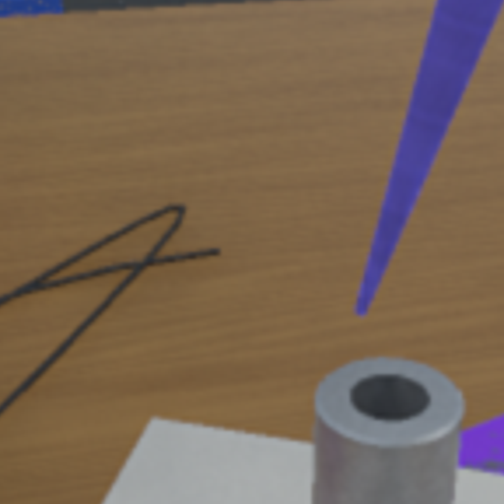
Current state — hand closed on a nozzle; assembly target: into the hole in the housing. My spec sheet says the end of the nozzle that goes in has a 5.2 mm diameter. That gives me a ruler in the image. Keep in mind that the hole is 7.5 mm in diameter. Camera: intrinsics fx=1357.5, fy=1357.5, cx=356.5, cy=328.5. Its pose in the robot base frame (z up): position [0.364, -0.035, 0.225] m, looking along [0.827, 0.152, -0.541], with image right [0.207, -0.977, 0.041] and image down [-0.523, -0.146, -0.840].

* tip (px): [360, 312]
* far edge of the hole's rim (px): [390, 374]
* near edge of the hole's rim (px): [388, 421]
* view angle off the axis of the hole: 54°
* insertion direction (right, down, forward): [-0.04, 0.84, 0.54]
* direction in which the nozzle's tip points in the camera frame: [-0.30, 0.84, 0.45]

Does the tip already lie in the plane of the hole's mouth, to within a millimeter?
no
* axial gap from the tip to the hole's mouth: 10.7 mm
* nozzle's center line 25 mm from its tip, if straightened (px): [374, 34]
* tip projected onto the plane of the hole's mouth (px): [355, 412]

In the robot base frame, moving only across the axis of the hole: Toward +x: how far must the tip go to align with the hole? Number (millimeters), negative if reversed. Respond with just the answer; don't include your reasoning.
3.2

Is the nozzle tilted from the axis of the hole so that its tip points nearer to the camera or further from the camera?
nearer

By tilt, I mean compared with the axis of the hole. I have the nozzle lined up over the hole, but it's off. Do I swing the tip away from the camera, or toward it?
Away from the camera.

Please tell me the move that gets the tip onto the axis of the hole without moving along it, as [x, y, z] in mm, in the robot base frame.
[3.2, -2.6, 0.0]

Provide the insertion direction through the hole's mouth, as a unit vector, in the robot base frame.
[0.00, 0.00, -1.00]

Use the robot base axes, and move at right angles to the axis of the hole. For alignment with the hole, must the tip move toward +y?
no

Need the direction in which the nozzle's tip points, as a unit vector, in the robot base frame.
[-0.13, 0.24, -0.96]

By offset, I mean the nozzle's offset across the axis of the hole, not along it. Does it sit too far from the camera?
No.

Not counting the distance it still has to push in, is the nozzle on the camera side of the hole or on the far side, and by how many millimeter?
On the camera side, 2.7 mm.
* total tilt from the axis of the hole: 16°
